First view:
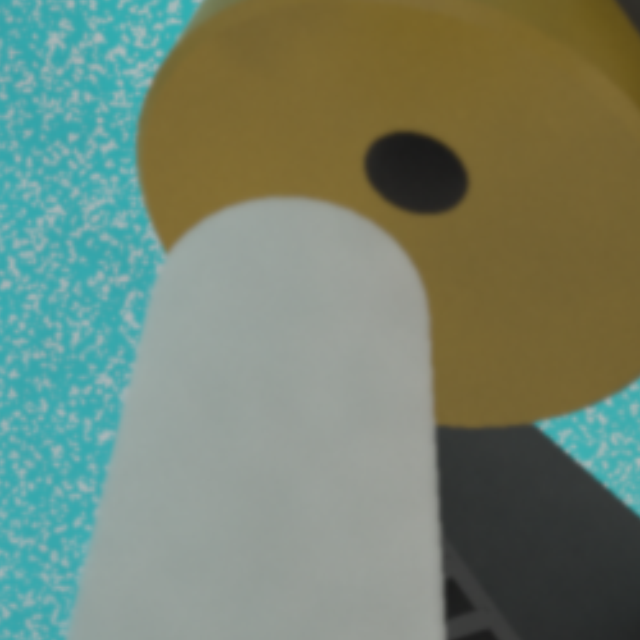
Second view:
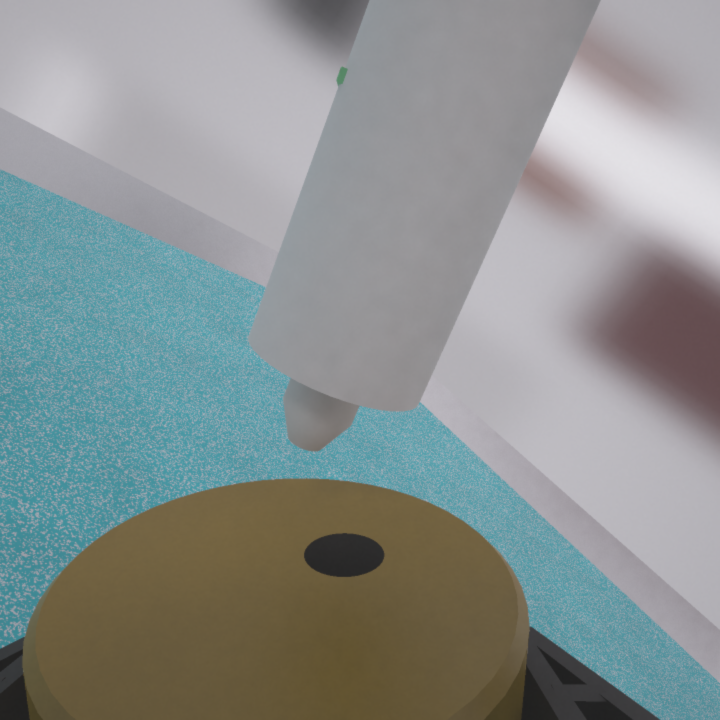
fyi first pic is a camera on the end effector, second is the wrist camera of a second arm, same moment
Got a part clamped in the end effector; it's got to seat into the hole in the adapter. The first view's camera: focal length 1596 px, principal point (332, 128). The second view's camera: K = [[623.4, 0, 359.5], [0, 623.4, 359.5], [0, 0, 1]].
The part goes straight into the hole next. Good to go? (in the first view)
Not yet. Swing the part's tail end 11° left and 18° farther from the camera, pivoting on its tip. Move the part 0.6 cm right and 0.2 cm closer to the camera. Then guide it straight in.
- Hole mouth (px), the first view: (415, 173)
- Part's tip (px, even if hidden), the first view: (295, 252)
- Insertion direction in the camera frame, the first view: [0.30, -0.61, 0.73]
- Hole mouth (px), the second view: (344, 553)
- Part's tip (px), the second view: (304, 441)
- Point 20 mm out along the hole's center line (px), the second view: (345, 383)
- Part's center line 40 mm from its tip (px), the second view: (445, 95)
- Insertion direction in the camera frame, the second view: [-0.01, 0.97, 0.24]
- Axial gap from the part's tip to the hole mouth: 1.2 cm
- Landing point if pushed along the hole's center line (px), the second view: (305, 532)
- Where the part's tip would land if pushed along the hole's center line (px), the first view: (339, 160)
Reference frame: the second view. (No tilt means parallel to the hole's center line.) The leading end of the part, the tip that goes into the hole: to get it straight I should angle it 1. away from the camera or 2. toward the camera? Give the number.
2
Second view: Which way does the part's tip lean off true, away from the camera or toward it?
Away
